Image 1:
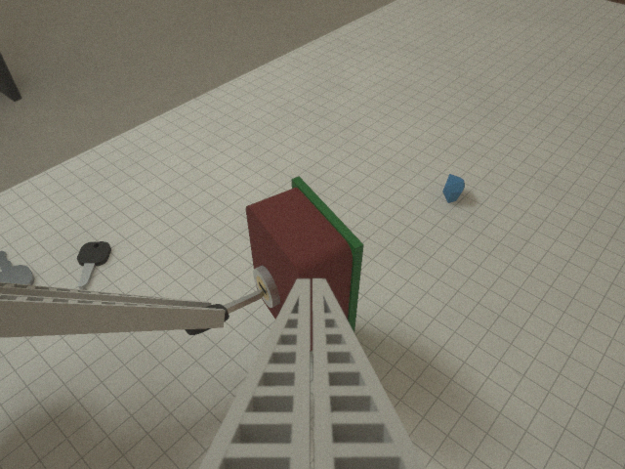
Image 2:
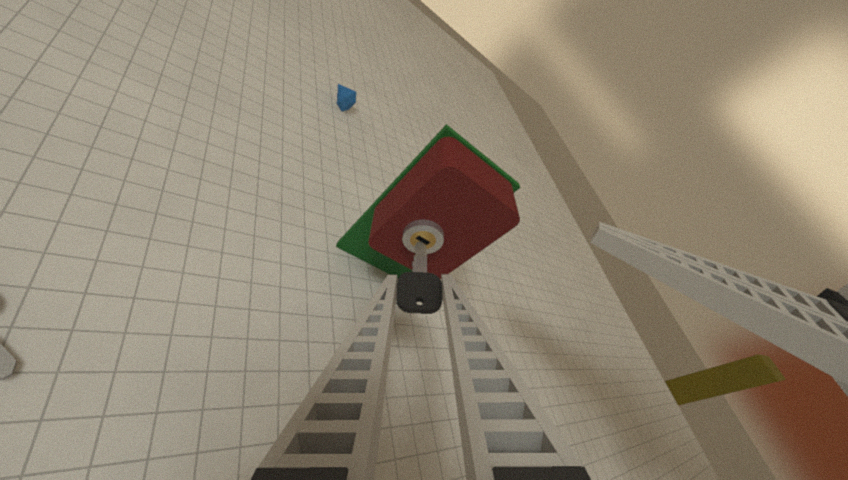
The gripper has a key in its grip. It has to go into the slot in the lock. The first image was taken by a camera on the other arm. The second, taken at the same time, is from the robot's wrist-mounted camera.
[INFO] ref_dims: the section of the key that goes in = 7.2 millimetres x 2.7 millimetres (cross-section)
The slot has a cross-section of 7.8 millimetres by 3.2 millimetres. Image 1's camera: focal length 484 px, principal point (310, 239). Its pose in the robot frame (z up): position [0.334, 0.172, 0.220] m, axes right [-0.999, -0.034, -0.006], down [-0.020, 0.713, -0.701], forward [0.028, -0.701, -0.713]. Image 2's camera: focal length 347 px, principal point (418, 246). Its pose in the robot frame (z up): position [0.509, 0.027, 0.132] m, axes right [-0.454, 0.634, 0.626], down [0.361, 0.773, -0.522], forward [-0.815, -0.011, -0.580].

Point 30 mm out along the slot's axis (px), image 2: (421, 288)
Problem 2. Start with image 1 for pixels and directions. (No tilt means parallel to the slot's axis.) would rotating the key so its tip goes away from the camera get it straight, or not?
no
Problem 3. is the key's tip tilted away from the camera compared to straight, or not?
yes
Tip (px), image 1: (262, 292)
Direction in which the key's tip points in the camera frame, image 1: [0.84, -0.36, 0.39]
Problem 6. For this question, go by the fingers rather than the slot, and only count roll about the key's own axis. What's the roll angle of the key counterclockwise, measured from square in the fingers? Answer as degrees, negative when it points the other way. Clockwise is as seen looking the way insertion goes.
-5
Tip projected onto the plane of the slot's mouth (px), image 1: (263, 292)
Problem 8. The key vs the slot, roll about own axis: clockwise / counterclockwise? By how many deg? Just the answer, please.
34 degrees counterclockwise
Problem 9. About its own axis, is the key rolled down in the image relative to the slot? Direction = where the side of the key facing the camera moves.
No
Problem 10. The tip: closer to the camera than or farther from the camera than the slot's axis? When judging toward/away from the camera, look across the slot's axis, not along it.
Farther
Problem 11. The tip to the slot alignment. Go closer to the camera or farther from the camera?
Closer
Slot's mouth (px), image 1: (262, 288)
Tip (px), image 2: (419, 243)
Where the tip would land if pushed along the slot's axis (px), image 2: (419, 243)
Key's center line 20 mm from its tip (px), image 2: (419, 273)
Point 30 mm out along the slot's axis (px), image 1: (205, 314)
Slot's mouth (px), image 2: (422, 240)
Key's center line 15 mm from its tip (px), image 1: (235, 305)
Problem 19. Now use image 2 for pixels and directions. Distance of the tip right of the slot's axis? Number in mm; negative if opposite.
-2
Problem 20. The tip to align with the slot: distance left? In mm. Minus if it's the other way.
-2
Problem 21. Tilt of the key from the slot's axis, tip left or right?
Left
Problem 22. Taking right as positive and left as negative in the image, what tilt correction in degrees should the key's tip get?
2°
